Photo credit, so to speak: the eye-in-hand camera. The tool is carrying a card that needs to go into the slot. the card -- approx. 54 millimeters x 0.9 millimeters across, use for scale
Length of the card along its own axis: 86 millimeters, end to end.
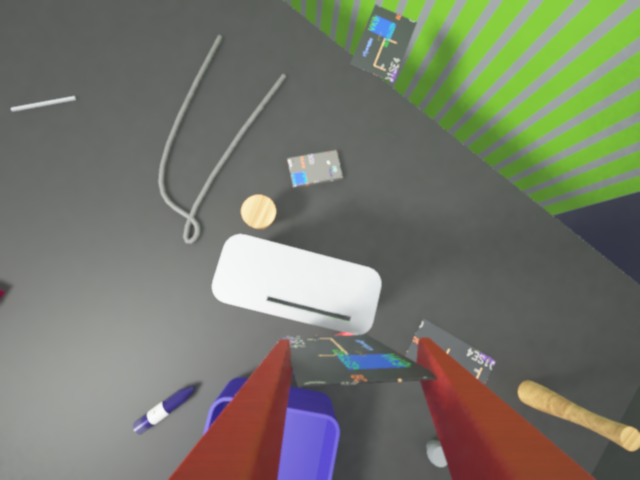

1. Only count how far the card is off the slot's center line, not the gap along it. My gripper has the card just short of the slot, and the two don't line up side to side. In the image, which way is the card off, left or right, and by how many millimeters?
Right, 10.6 mm
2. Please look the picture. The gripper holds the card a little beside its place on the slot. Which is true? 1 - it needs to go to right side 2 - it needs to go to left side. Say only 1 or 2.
2
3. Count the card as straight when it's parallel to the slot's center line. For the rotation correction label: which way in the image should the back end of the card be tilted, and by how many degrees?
Left, 6°
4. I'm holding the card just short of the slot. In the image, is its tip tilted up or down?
Up
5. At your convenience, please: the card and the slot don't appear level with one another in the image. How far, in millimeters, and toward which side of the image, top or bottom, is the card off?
Toward the bottom, 16.6 mm
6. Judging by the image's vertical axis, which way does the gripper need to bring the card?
Up
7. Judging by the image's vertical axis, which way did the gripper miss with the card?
Down
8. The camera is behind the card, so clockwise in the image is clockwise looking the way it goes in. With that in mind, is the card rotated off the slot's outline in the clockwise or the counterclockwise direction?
It's rotated off in the counterclockwise direction.
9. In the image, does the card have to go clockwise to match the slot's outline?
Yes.
